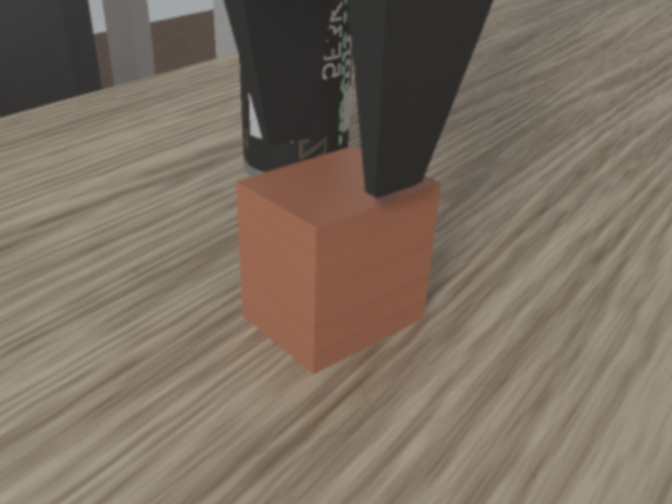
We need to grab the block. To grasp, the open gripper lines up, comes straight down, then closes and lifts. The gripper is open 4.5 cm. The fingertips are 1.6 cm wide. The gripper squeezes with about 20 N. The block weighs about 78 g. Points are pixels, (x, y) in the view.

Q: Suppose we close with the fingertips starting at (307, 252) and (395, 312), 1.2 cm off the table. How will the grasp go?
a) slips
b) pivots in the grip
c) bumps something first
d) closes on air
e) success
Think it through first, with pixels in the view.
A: Way in: clear.
The fingers overlap it by 3.7 cm from their tips.
Width at the pads: 3.8 cm
Once gripped, the pads press on it head-on.
Weight: about 78 g
Center of mass: (334, 253), 0.6 cm horizontally from the middle of where it's gripped
The pads can hold that.
Answer: e
